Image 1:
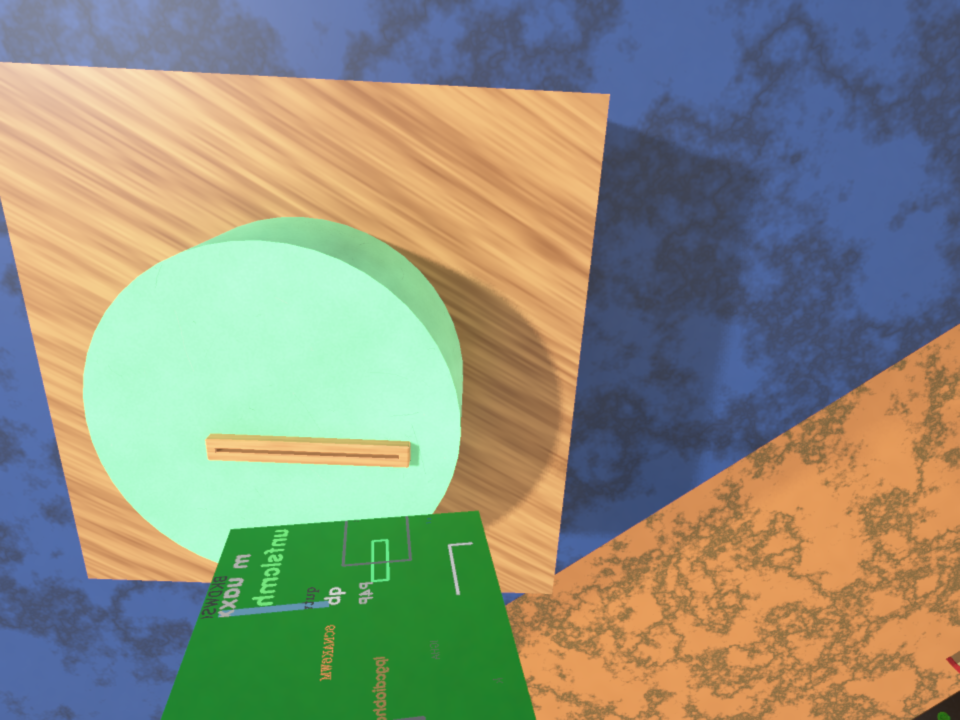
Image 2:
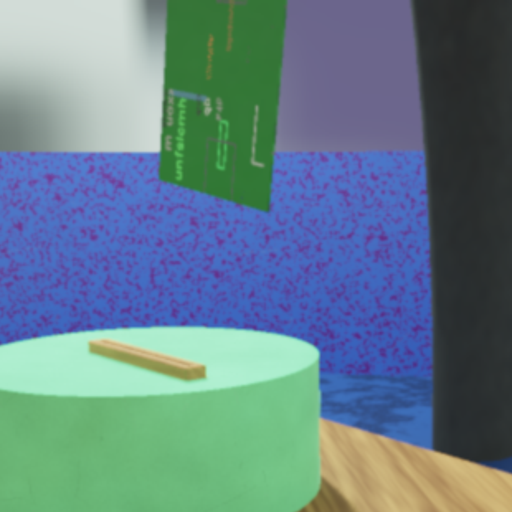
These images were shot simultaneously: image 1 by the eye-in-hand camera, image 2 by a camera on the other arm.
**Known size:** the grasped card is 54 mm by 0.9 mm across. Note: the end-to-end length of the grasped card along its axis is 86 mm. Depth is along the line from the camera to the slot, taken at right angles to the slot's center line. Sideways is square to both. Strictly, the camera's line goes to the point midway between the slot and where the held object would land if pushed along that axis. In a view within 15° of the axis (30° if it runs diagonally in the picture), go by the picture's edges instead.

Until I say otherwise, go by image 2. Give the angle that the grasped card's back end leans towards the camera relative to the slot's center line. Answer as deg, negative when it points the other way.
6
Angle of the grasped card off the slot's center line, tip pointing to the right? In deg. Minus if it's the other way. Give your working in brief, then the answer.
Tip at (210, 195)
50 mm back along its center line: (222, 11)
If it were straight, that would be at (203, 11)
The difference has a component of 18.0 px to the right
At about 3.67 px/mm, that's 18.0 / 3.67 = 4.9 mm
Its back end leans asin(4.9 / 50) = 6° that way, so its tip points to the left
So: -6
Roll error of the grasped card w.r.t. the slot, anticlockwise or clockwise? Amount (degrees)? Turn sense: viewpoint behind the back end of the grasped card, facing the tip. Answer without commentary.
2° anticlockwise
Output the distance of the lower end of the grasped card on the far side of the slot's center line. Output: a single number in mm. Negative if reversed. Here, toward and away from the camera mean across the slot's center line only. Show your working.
Image 2: tip at (210, 195), slot at (143, 351)
Image 1: tip at (358, 520), slot at (307, 454)
Let g be the gap along the axis, d the offset away from image 2's camera, and s the offset to the right in image 2
s ≈ 21.8 mm
In image 2 it looks 44.3 mm out along the axis: 0.98 g + 0.18 d - 0.01 s = 44.3
In image 1 it looks 16.3 mm across the axis (right is positive): -1.0 d + 0.1 s = 16.3
Solving: g = 48.0 mm, d = -14.1 mm
So: -14.1
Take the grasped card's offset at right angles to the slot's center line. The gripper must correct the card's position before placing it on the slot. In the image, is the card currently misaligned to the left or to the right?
To the right
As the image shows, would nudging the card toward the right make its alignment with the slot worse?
Yes
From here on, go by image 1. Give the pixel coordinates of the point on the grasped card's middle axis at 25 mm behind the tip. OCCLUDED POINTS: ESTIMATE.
(354, 597)
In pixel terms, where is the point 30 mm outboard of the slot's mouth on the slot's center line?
(278, 512)
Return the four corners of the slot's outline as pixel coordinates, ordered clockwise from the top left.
(219, 448), (395, 455), (395, 459), (220, 452)
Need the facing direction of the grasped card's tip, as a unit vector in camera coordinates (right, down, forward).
[-0.15, -0.35, 0.92]
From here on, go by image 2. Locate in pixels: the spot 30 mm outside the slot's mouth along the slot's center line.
(138, 254)
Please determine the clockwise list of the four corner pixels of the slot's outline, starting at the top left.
(101, 341), (104, 340), (190, 364), (186, 364)
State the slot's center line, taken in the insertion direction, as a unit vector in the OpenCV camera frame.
[0.00, 0.97, 0.23]
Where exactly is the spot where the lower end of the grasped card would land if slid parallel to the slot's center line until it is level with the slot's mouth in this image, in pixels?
(216, 358)
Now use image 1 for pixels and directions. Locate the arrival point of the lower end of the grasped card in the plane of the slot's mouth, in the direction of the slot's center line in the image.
(386, 423)
